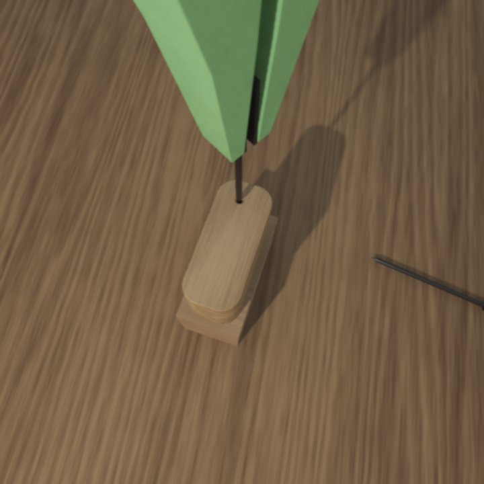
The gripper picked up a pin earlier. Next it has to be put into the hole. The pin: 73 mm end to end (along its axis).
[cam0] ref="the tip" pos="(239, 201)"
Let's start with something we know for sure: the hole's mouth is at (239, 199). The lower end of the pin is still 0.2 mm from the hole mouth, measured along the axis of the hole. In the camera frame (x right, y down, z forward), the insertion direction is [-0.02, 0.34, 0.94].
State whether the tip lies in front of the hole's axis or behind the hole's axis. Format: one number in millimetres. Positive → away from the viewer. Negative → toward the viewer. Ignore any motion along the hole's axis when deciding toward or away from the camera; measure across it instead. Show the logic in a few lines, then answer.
Tip at (239, 201), hole at (239, 199)
Gap along the axis ≈ 0.2 mm
Pushed straight in, it lands at (239, 201)
Its miss has a component of 1.4 px toward the viewer
Scale that way ≈ 2.0 px/mm
Offset = 1.4 / 2.0 = 0.7 mm
Final answer: -0.7
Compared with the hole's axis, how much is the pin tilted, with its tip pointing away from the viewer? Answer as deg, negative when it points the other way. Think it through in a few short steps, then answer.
If it were straight, the pin would be seen about 25° from end-on
It's seen about 24° from end-on
Its back end leans 25 - 24 = 1° toward the viewer, so its tip points away from the viewer
Final answer: 1
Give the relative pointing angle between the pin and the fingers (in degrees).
3
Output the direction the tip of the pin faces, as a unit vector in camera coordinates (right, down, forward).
[0.00, 0.32, 0.95]
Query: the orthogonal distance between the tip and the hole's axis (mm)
0.8
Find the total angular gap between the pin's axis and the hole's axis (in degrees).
2
